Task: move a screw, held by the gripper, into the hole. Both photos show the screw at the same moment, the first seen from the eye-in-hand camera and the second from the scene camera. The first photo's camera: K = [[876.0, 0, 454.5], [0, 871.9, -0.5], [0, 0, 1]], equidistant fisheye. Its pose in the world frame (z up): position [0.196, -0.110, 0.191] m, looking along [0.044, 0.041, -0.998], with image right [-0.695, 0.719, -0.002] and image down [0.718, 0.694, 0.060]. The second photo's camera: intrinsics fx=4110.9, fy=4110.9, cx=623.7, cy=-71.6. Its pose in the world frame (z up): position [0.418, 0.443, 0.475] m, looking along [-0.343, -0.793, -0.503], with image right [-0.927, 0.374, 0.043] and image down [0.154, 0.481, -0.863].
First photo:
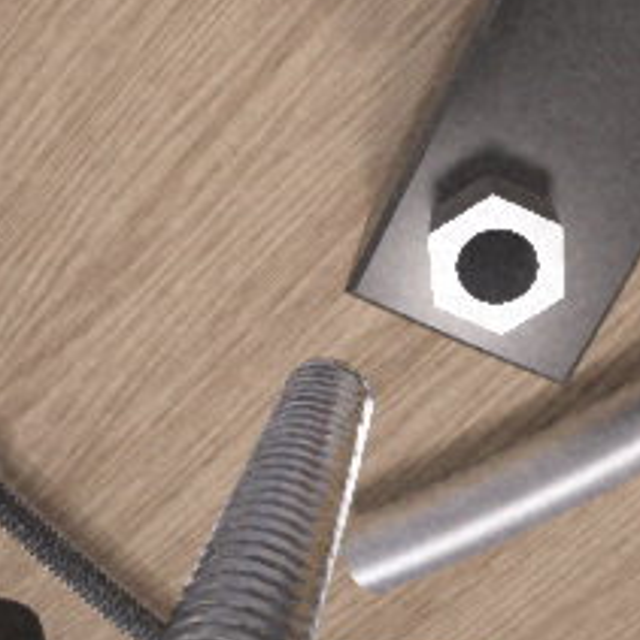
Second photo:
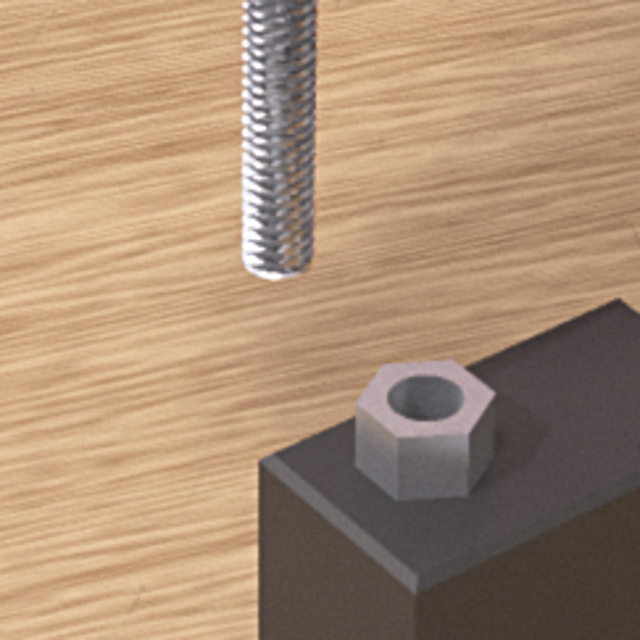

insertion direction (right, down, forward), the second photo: [-0.04, 0.86, 0.50]
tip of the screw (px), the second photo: [278, 262]
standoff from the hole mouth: 25.4 mm
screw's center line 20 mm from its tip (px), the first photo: [300, 472]
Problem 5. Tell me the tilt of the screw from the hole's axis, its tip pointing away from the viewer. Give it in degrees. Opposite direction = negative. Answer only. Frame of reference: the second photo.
-3.1
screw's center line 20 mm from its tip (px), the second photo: [279, 156]
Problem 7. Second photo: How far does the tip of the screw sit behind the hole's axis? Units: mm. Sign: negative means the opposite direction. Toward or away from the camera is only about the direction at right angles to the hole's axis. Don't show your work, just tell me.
2.3
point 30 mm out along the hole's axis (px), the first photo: [508, 353]
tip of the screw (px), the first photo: [328, 395]
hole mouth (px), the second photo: [425, 398]
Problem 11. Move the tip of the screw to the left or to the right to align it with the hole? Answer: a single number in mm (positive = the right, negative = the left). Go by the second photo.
24.4
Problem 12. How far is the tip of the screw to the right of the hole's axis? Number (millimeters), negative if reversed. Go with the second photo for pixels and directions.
-24.4
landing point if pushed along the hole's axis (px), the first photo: [350, 318]
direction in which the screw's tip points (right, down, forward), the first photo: [0.02, -0.01, 1.00]
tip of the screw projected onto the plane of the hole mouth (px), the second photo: [278, 389]
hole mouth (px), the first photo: [497, 266]
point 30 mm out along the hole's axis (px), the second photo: [429, 248]
